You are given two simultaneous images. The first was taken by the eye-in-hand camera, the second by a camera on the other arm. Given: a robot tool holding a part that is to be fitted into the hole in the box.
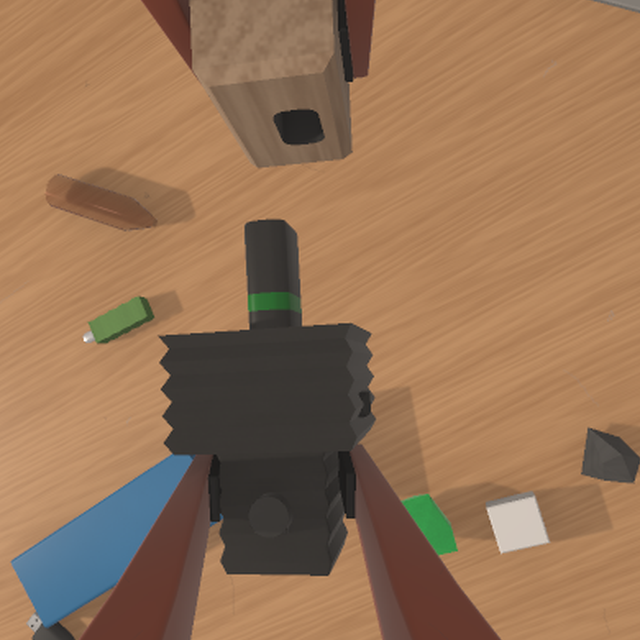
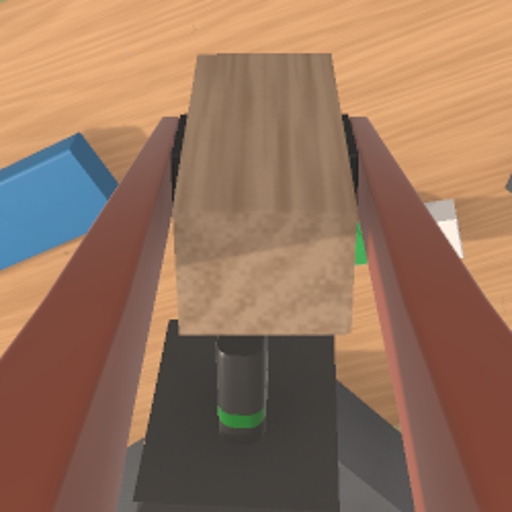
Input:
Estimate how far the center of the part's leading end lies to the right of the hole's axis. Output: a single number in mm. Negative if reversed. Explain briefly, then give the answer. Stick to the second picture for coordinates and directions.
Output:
Tip at [242, 319], hole at [281, 237]
Gap along the axis ≈ 20.0 mm
Pushed straight in, it lands at [241, 231]
Its miss has a component of 40.7 px to the left
Scale that way ≈ 5.72 px/mm
Offset = 40.7 / 5.72 = 7.1 mm
So: -7.1

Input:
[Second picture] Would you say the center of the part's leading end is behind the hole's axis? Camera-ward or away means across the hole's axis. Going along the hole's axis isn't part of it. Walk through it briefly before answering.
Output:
The second picture: tip at [242, 319], hole at [281, 237]
The first picture: tip at [271, 228], hole at [299, 128]
Let g be the gap along the axis, d the offset away from the second picture's camera, and s the offset to the right in the second picture
s ≈ -7.1 mm
In the second picture it looks 14.8 mm out along the axis: 0.78 g - 0.62 d - 0.02 s = 14.8
In the first picture it looks 19.5 mm out along the axis: 0.92 g + 0.38 d - 0.04 s = 19.5
Solving: g = 20.2 mm, d = 1.7 mm
So: Yes

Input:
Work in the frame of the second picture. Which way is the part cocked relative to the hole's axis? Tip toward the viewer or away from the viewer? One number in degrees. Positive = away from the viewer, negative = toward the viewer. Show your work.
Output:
Tip at [242, 319]
50 mm back along its center line: [246, 494]
If it were straight, that would be at [245, 504]
The difference has a component of 9.9 px away from the viewer
At about 4.41 px/mm, that's 9.9 / 4.41 = 2.2 mm
Its tail end leans asin(2.2 / 50) = 3° that way, so its tip points toward the viewer
So: -3

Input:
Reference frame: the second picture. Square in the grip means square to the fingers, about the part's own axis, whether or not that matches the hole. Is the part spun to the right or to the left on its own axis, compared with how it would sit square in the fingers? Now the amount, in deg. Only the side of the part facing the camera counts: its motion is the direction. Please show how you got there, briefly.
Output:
Across its tip, its midline runs from [220, 318] to [264, 320]
Square in the fingers, that would run from [220, 322] to [264, 316]
So it's rolled about 13° to the left
So: 13 degrees left
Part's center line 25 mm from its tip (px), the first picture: [277, 346]
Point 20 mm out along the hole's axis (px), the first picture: [304, 223]
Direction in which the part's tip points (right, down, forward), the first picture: [-0.05, -1.00, 0.00]
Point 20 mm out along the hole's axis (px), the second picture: [281, 325]
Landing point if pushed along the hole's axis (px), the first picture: [267, 135]
